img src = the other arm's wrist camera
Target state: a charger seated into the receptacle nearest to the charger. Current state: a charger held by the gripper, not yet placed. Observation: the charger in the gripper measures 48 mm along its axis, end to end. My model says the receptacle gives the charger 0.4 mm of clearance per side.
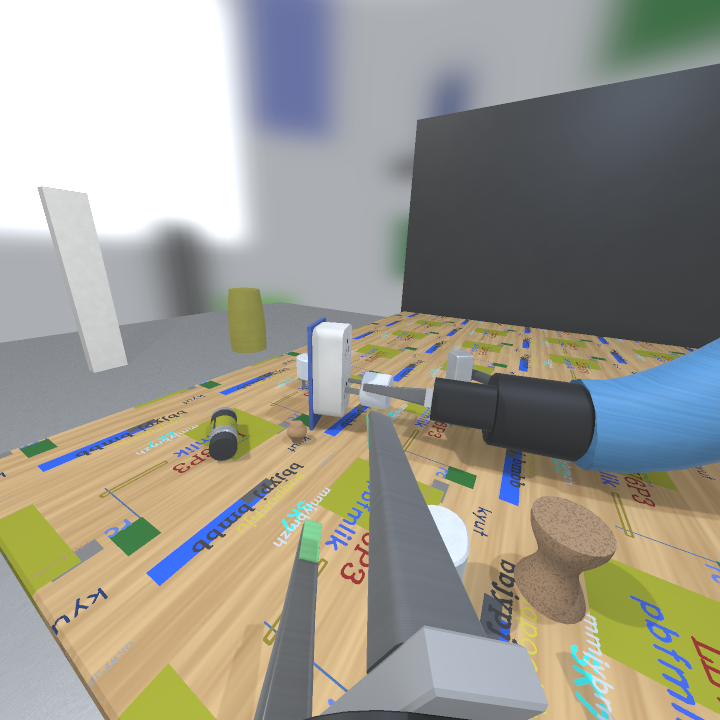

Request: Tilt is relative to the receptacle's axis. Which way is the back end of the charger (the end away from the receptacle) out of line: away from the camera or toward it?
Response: Toward it
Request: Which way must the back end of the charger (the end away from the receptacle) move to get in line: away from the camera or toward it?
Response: Away from the camera
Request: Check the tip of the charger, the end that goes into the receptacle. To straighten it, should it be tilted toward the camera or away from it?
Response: Toward the camera
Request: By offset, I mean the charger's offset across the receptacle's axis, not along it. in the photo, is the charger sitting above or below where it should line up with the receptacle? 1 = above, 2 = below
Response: 1
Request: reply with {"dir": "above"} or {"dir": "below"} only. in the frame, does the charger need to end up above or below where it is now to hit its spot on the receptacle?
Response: {"dir": "below"}
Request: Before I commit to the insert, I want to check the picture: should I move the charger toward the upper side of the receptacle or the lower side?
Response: Move it toward the lower side in the picture.
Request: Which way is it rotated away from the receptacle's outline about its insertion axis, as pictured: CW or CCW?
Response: CW
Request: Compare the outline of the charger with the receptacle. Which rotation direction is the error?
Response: Clockwise
